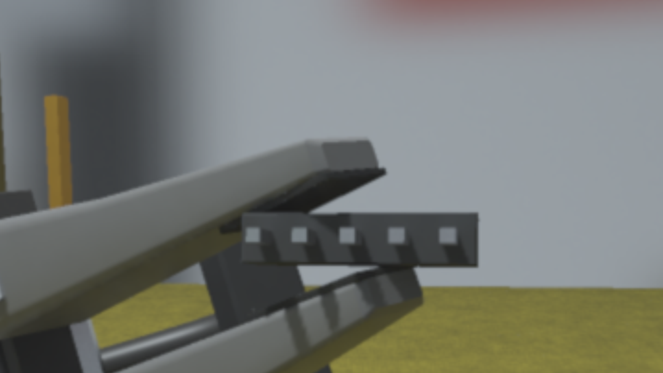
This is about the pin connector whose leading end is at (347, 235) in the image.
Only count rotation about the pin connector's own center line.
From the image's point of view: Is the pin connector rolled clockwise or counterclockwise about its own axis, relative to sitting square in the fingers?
clockwise

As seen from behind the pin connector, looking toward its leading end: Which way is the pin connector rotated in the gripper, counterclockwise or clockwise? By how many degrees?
19.5 degrees counterclockwise
